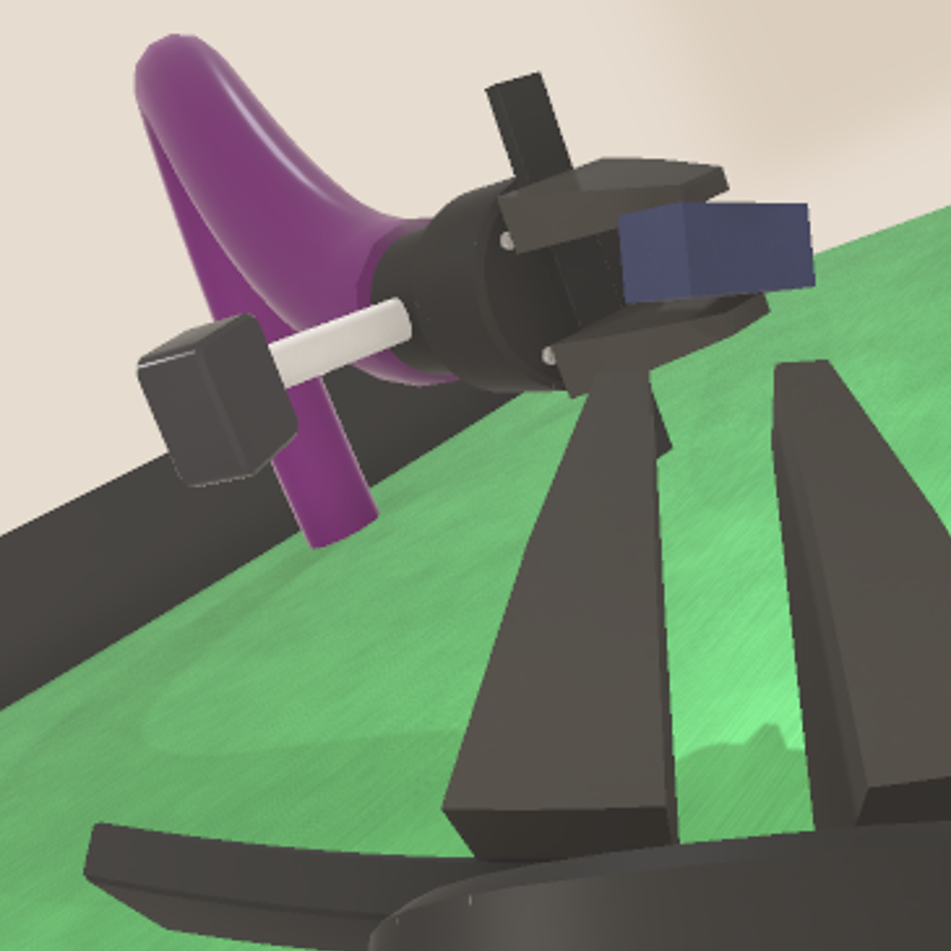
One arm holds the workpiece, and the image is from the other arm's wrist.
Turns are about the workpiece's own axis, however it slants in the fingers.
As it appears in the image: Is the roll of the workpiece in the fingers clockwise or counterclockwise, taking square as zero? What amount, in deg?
Clockwise, 18 degrees

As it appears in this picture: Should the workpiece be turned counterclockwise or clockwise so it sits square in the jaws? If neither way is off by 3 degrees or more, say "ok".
Counterclockwise

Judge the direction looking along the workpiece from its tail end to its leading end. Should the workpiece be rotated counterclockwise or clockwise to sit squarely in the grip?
Clockwise
